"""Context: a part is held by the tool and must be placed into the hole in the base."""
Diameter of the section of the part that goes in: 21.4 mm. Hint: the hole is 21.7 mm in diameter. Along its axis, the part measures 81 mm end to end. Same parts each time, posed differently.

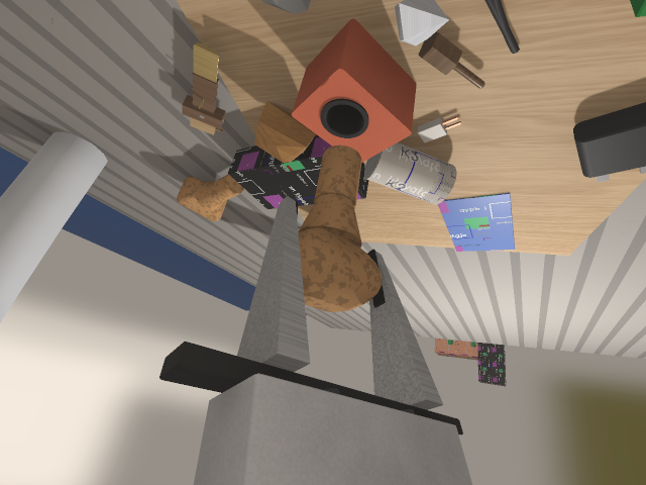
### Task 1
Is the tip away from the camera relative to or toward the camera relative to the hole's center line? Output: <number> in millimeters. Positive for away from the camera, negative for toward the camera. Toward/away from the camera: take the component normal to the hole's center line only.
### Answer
2.2

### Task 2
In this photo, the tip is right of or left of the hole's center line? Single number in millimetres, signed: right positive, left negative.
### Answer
3.5

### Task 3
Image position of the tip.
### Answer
x=342, y=157

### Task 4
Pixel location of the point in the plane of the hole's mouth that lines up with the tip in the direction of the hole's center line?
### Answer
x=349, y=124

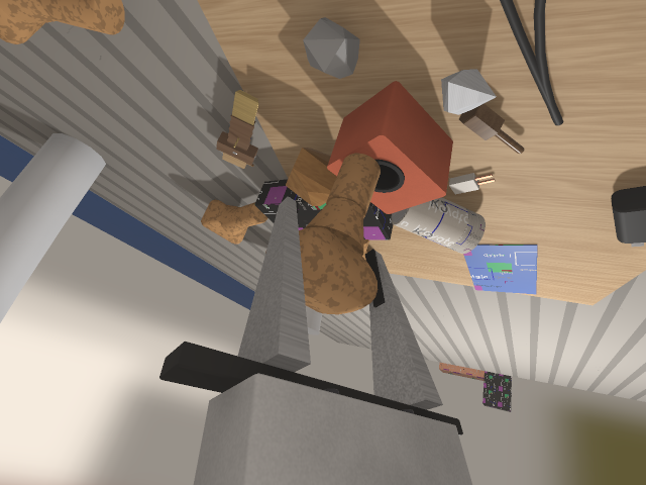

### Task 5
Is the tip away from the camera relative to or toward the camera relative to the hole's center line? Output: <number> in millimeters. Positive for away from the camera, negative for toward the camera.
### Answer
-7.2

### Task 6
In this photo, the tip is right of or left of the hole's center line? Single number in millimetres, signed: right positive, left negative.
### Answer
-11.0

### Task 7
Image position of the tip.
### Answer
x=362, y=166

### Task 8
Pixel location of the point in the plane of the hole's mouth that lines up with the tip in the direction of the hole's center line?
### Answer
x=362, y=165

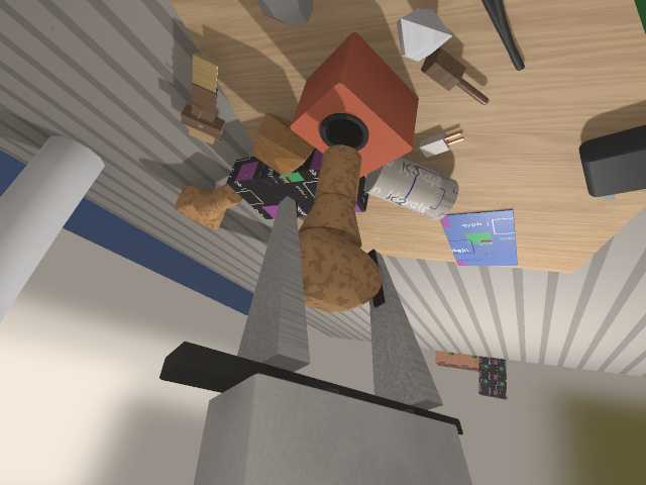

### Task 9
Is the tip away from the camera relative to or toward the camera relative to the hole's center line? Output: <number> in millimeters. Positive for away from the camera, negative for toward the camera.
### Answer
2.2

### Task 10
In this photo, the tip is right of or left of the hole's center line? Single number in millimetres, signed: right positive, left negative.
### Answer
2.4

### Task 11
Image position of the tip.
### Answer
x=342, y=157

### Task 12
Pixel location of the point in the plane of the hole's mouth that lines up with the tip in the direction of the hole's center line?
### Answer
x=347, y=138

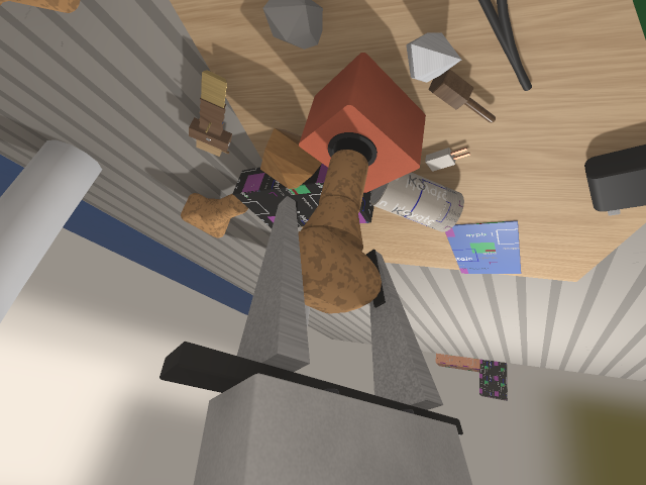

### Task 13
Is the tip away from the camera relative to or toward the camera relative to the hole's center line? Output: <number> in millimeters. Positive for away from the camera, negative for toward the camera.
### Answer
0.0

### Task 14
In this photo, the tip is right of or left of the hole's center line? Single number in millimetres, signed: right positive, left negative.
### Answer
0.0

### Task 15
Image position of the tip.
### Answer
x=349, y=162

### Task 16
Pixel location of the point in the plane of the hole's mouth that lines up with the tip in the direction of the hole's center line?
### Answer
x=351, y=152

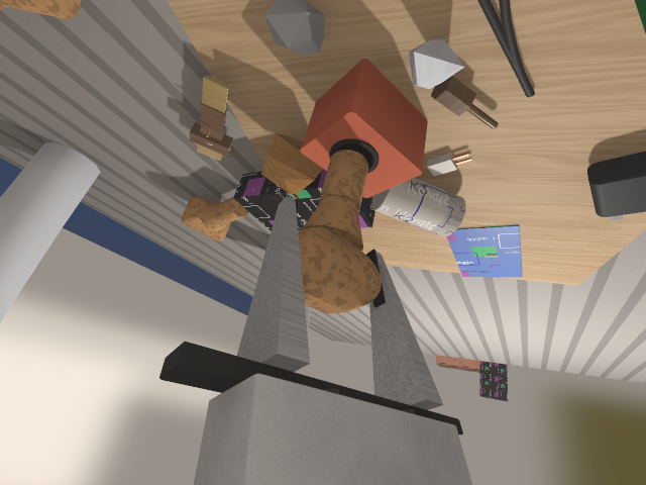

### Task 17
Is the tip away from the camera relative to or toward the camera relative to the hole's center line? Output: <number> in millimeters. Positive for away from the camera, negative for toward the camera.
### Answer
-0.6

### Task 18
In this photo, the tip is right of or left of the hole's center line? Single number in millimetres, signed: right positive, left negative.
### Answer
-1.8

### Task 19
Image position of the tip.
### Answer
x=349, y=162

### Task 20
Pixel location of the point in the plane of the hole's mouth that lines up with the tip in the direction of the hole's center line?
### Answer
x=350, y=157

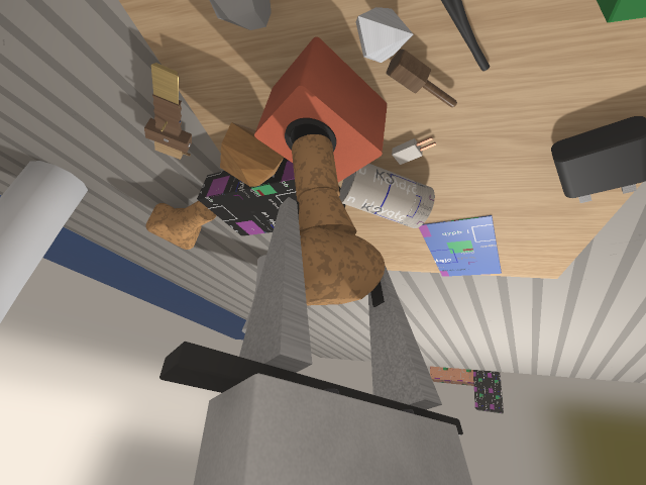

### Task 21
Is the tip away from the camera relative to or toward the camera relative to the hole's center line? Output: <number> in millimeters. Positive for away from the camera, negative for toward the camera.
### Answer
-1.3

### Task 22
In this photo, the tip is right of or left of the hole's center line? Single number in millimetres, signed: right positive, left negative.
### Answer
1.5

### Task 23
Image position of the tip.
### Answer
x=311, y=146

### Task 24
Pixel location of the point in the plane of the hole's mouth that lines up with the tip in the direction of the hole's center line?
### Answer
x=313, y=140

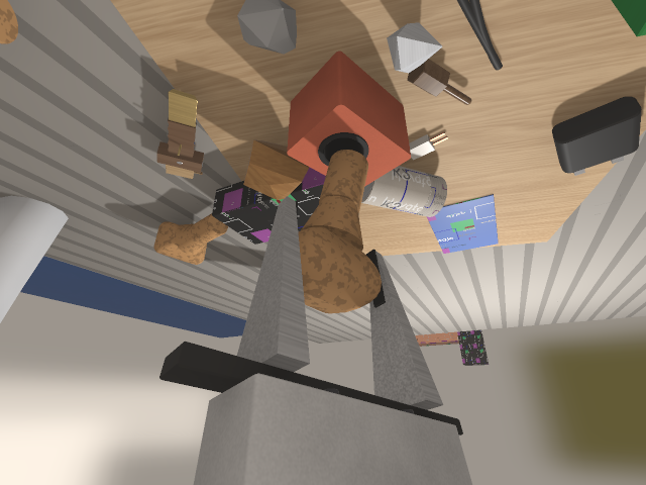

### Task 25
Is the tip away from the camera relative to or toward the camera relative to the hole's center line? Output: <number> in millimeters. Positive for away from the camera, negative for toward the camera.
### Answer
2.5

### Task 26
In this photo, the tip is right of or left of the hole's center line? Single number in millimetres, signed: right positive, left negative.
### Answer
3.2

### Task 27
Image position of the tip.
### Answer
x=349, y=162

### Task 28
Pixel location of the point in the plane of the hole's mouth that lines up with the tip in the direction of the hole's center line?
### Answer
x=349, y=155
